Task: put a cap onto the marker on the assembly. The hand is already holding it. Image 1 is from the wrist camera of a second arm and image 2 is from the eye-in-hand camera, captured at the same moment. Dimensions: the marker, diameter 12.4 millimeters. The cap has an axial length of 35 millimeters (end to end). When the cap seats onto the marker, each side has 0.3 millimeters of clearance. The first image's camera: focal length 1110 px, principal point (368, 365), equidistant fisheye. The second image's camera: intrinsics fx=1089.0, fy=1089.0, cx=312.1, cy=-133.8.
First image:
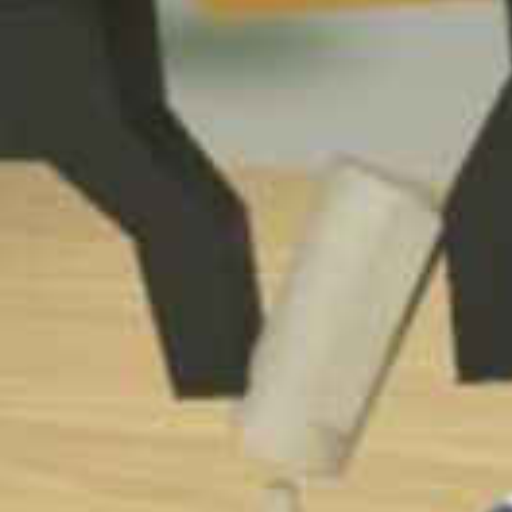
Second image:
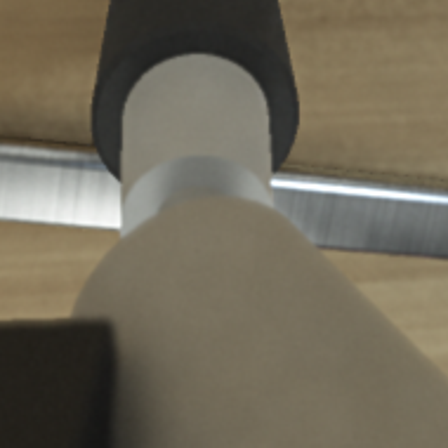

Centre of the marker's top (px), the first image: (281, 485)
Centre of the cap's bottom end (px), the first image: (286, 445)
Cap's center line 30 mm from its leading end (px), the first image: (380, 223)
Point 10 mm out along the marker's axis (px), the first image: (281, 409)
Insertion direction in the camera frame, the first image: [-0.02, 0.95, 0.31]
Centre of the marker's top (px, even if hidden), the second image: (198, 317)
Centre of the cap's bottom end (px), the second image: (196, 323)
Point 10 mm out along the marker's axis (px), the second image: (200, 438)
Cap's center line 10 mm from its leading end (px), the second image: (266, 425)
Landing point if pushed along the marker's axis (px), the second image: (195, 279)
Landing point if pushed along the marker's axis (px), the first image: (286, 476)
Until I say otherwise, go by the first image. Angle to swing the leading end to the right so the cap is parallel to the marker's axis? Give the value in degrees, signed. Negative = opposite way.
21
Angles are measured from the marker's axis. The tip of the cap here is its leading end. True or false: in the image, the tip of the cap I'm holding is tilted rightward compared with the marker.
False
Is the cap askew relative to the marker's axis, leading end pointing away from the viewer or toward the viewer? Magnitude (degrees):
0°
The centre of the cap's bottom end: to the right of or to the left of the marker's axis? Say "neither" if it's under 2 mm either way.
neither
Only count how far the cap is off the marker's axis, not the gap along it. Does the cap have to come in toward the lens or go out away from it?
in
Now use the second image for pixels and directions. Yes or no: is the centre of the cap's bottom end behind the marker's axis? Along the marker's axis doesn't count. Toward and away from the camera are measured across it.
No
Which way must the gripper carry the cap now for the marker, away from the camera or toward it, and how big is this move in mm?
Away from the camera, 3 mm.
